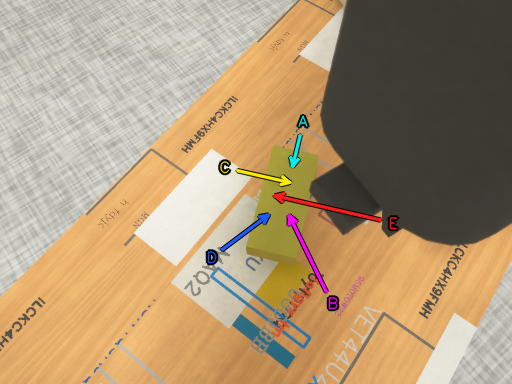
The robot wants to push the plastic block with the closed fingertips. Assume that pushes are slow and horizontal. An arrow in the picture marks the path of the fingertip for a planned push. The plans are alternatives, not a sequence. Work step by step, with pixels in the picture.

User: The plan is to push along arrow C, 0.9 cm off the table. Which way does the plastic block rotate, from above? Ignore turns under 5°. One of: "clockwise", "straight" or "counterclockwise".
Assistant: Center of mass: (283, 203)
Path: (237, 170) to (289, 182)
Looking along the push, its line passes 1.3 cm left of the center of mass.
Pushing on the left turns it clockwise.
Answer: clockwise

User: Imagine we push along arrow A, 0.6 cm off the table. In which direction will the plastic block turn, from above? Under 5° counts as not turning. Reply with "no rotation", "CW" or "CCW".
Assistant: Center of mass: (283, 203)
Path: (300, 135) to (292, 166)
The line of the push goes through the center of mass.
That leaves almost no lever to turn it.
Answer: no rotation
